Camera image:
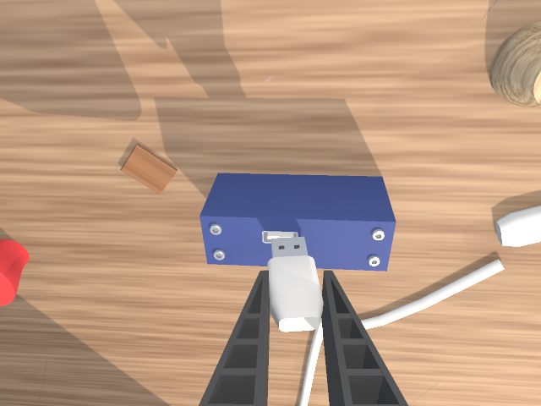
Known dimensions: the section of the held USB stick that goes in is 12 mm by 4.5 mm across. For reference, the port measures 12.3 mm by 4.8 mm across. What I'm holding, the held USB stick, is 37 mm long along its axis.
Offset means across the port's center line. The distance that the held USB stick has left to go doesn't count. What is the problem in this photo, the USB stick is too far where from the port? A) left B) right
B
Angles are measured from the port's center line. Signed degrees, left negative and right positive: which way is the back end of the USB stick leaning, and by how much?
+8°
